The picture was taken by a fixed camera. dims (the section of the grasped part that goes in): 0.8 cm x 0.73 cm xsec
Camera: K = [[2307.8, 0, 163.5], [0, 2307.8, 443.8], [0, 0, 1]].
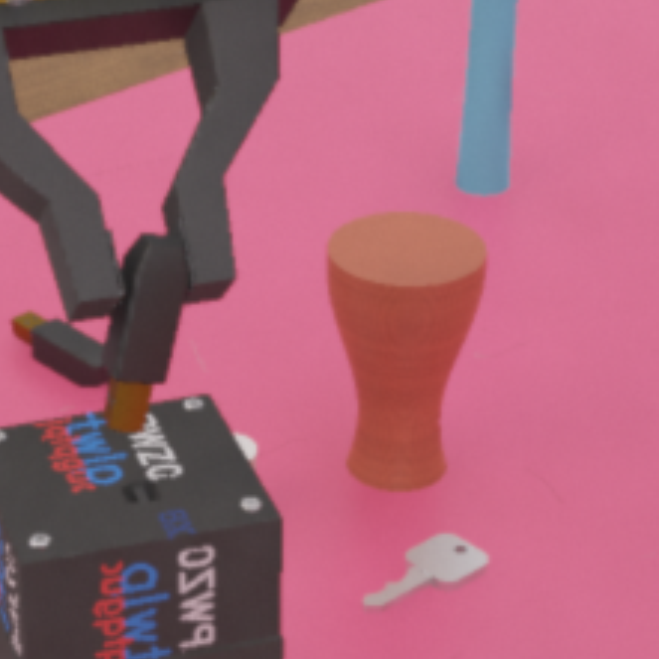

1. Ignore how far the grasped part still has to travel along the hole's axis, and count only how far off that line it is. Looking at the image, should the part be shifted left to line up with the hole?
No

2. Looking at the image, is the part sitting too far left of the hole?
Yes

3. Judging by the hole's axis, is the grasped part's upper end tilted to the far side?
Yes

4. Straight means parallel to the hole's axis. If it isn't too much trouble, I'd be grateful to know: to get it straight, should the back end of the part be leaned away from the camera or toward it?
Toward

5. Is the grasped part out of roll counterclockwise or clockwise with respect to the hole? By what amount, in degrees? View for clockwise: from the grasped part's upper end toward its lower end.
Can't tell exactly from this view: probably between 20.0° clockwise and 14.0° counterclockwise. I'd look again from closer, or from another side.
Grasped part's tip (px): (121, 425)
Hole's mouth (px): (140, 492)
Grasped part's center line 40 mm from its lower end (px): (160, 248)
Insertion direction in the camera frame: [0.01, 0.84, 0.54]
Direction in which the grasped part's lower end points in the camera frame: [-0.20, 0.90, 0.39]
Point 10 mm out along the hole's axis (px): (139, 453)
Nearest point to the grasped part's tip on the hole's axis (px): (139, 421)
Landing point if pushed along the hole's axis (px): (123, 495)
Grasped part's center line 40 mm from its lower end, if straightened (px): (116, 257)
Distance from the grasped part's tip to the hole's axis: 4 mm
